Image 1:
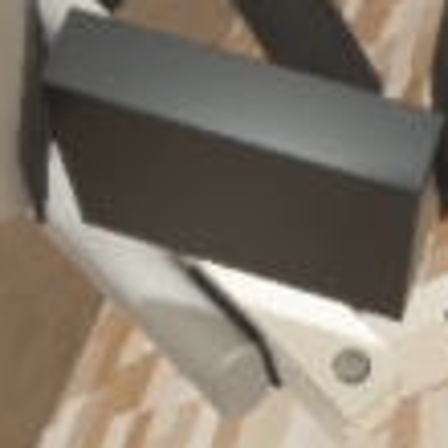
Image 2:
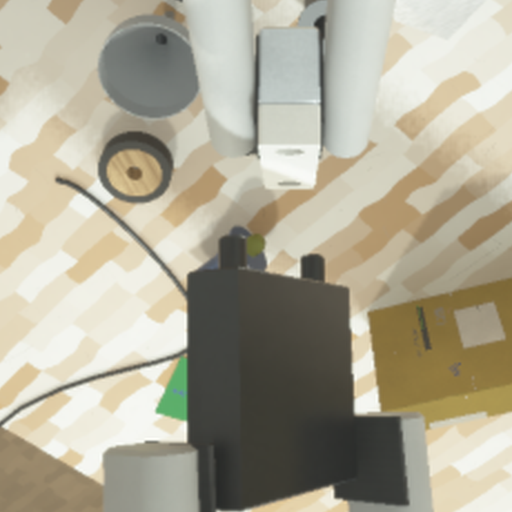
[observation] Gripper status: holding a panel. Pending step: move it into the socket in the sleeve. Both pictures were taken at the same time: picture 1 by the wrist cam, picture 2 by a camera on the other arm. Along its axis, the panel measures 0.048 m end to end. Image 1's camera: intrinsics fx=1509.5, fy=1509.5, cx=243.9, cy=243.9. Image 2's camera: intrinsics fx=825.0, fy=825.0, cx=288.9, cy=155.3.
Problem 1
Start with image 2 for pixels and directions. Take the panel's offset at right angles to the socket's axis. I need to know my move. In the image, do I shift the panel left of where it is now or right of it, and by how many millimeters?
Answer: Right of it, 3 mm
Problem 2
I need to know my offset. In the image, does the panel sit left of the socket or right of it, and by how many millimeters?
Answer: Left of it, 3 mm
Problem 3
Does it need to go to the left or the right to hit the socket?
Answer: right
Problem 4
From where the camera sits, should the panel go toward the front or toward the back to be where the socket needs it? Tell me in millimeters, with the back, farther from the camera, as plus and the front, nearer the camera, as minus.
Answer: +2 mm
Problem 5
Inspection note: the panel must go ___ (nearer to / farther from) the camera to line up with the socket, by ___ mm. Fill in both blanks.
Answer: Farther from, 2 mm
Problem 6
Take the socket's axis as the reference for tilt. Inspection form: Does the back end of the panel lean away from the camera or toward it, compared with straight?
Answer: The back end leans 2° toward the camera.
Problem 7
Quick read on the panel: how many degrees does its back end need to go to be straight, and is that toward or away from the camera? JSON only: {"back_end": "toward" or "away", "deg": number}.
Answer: {"back_end": "away", "deg": 2}
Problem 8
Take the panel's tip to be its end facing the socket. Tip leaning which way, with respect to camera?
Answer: Away from the camera.
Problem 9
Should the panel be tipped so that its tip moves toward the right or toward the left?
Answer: Its tip should move toward the right.
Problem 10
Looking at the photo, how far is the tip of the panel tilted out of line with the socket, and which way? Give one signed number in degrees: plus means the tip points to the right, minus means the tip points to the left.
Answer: -2°
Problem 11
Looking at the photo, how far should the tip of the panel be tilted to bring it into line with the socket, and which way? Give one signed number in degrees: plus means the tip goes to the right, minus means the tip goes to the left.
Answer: 2°
